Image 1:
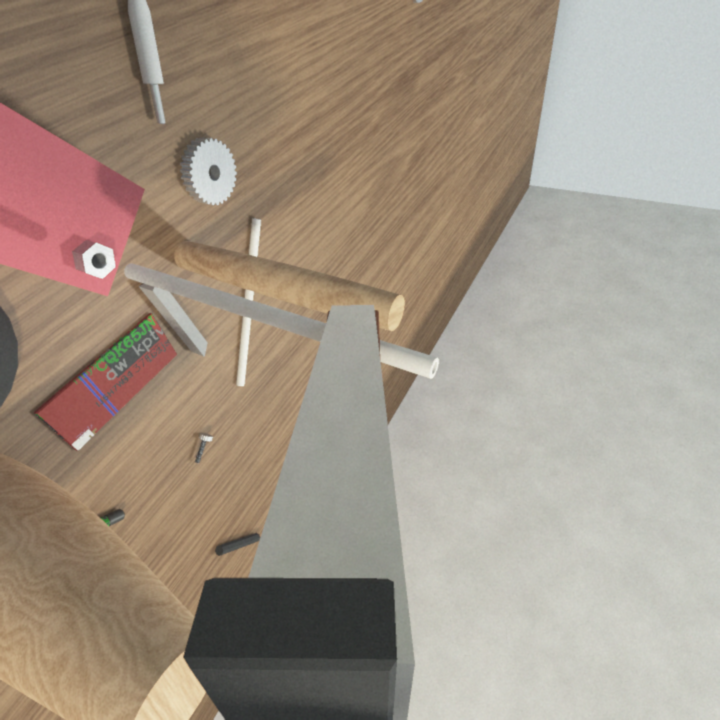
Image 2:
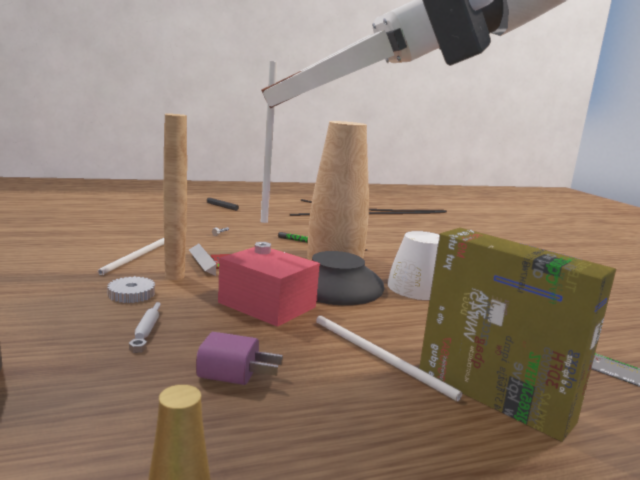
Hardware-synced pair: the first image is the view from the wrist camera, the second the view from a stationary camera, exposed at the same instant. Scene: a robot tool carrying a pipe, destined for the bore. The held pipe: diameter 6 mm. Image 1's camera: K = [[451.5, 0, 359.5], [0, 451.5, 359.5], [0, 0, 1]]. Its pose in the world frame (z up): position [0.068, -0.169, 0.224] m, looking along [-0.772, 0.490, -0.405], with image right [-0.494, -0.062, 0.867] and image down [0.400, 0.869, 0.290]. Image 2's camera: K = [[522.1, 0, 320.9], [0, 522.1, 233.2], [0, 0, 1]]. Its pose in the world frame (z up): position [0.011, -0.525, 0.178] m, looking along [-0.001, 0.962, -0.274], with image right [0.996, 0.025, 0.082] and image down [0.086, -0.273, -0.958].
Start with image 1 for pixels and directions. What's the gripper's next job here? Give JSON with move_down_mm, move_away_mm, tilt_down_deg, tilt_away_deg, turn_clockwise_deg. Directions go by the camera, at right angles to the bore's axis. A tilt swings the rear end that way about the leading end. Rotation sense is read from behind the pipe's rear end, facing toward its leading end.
{"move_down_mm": 0.0, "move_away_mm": 0.0, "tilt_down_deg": 0, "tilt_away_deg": 0, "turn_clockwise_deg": 0}
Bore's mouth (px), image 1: [99, 261]
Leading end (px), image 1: [131, 271]
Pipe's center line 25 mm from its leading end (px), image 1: [176, 285]
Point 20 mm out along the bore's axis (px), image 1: [131, 271]
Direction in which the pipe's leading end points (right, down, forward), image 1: [-0.87, -0.29, 0.41]
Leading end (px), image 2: [264, 221]
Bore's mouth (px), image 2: [263, 244]
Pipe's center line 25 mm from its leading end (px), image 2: [265, 192]
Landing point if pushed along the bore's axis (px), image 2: [263, 244]
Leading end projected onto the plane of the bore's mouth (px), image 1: [99, 260]

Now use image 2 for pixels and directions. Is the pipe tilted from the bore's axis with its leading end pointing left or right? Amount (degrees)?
0°

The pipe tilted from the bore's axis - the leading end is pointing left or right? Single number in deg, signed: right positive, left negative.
0
